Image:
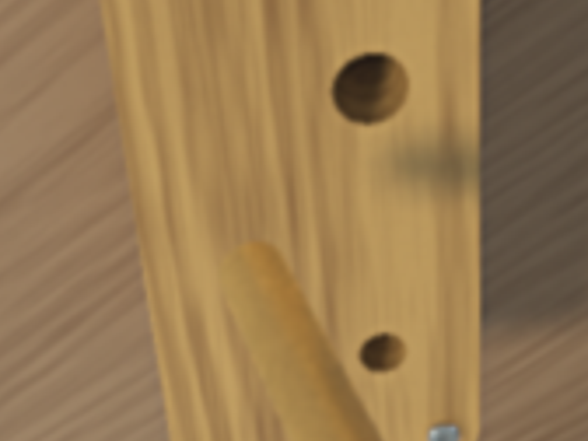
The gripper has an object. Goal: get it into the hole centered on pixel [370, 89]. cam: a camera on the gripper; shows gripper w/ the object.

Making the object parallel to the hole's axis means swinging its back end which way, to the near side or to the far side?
Near side

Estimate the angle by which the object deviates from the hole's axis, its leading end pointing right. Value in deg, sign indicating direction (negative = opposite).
-9

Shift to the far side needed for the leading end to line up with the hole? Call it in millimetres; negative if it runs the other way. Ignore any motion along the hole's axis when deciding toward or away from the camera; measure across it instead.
-4.1

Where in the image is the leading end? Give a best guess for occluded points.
[249, 266]

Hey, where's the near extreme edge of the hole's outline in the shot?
[360, 54]

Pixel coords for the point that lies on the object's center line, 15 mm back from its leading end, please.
[291, 350]

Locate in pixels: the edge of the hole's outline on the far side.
[379, 123]

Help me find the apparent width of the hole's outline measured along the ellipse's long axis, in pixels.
80 px

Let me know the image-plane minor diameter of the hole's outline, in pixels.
71 px

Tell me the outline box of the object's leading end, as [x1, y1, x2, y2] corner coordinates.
[223, 243, 276, 289]

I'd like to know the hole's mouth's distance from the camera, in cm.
15.4 cm

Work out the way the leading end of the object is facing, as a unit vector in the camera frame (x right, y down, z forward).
[-0.22, -0.54, 0.81]

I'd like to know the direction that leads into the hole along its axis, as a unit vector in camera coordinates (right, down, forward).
[-0.03, -0.49, 0.87]

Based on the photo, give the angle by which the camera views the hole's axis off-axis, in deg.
25°

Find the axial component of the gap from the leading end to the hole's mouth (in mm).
26.3 mm

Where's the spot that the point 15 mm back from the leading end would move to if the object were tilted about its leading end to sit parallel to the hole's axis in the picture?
[263, 343]

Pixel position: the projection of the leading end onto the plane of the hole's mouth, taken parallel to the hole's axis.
[231, 163]

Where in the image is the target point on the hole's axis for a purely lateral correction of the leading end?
[414, 182]
